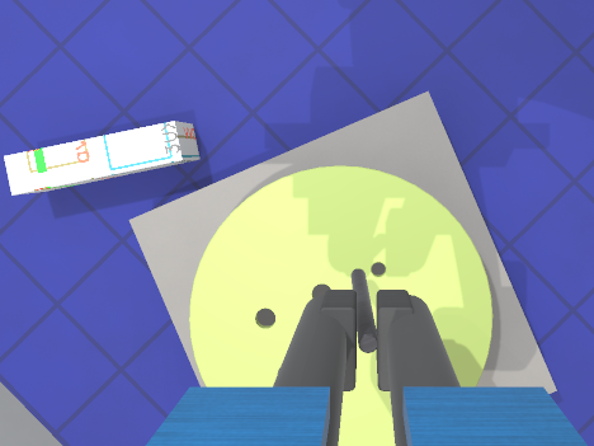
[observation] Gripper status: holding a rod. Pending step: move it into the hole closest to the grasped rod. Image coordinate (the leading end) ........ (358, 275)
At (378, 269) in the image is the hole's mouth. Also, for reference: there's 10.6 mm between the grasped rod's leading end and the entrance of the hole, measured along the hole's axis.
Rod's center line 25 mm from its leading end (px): (362, 301)
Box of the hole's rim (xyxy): [371, 262, 385, 277]
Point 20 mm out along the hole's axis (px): (379, 282)
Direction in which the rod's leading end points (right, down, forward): [-0.07, -0.10, 0.99]
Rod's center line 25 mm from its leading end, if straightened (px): (357, 293)
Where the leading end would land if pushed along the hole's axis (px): (358, 268)
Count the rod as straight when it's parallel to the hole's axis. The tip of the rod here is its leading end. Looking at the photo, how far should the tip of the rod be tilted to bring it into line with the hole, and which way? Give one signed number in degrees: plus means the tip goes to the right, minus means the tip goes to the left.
4°
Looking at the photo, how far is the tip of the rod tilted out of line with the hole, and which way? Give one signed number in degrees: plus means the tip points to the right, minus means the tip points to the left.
-4°
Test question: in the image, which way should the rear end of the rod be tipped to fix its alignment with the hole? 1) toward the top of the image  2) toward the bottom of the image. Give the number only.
1
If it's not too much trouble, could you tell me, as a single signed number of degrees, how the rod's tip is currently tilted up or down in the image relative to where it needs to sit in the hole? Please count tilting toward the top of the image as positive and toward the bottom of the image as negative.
+6°
